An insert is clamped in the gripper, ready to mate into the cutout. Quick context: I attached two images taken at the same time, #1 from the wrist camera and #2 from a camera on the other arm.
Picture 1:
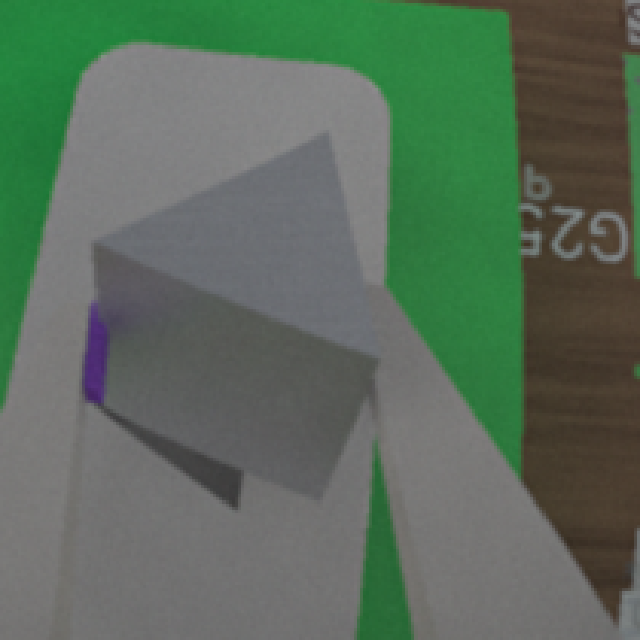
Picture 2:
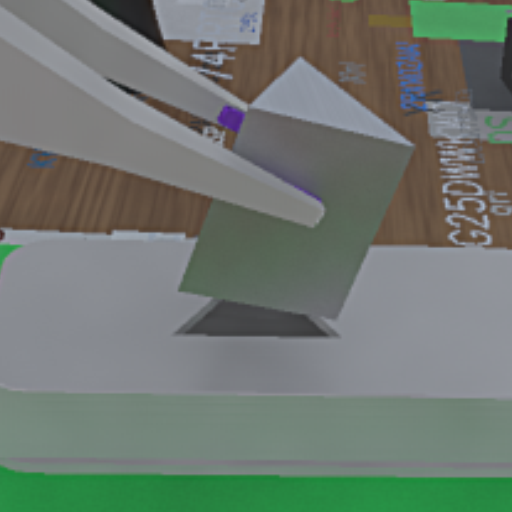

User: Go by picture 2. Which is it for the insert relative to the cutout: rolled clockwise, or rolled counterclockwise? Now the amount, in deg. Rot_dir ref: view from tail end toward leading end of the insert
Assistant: Counterclockwise, 11°
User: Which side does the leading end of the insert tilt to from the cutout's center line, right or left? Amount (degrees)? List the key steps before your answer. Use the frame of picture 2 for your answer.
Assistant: Leading end at (249, 278)
30 mm back along its center line: (298, 159)
If it were straight, that would be at (253, 152)
The difference has a component of 44.8 px right
At about 4.9 px/mm, that's 44.8 / 4.9 = 9.1 mm
Its tail end leans asin(9.1 / 30) = 18° that way, so its leading end points left
=> Left, 18°
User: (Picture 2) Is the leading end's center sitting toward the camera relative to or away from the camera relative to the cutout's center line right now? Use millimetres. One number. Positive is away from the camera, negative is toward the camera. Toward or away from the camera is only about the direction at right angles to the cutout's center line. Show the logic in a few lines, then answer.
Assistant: Leading end at (249, 278), cutout at (257, 310)
Gap along the axis ≈ 13.2 mm
Pushed straight in, it lands at (247, 329)
Its miss has a component of 20.2 px toward the camera
Scale that way ≈ 2.45 px/mm
Offset = 20.2 / 2.45 = 8.2 mm
=> -8.2
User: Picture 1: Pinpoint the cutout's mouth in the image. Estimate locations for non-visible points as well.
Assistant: (188, 400)
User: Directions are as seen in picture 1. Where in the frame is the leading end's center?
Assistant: (238, 404)
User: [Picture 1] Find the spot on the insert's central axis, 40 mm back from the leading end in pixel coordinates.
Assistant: (265, 256)
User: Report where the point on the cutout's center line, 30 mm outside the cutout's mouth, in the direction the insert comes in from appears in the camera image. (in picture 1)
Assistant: (187, 363)
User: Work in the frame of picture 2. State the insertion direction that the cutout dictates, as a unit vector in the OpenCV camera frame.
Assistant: [-0.05, 0.86, 0.51]
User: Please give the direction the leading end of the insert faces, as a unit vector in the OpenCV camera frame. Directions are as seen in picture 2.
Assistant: [-0.35, 0.81, 0.46]
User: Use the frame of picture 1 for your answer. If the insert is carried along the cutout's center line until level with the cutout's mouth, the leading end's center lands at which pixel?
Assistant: (235, 417)
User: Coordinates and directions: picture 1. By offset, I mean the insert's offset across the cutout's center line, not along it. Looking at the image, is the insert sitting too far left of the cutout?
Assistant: No
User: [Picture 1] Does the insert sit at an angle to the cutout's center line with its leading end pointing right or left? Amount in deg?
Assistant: Left, 2°
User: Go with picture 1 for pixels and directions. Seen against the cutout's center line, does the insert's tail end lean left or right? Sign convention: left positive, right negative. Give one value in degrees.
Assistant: -2
